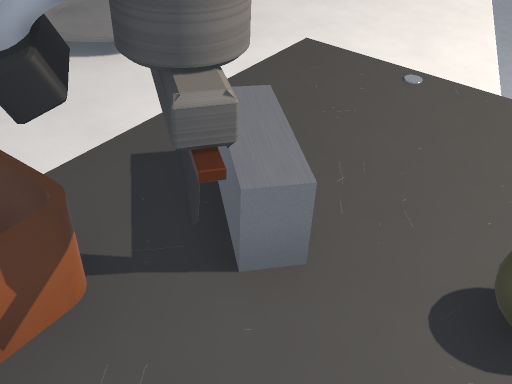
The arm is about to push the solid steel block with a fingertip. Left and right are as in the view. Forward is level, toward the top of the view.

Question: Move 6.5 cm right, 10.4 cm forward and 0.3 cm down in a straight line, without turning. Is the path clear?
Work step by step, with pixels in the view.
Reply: Path of the gripper's tip: (192, 225) to (294, 137)
Height above the table: 3.2 cm to 2.9 cm
After 3.1 cm, a finger hits the solid steel block at (233, 162).
Answer: No
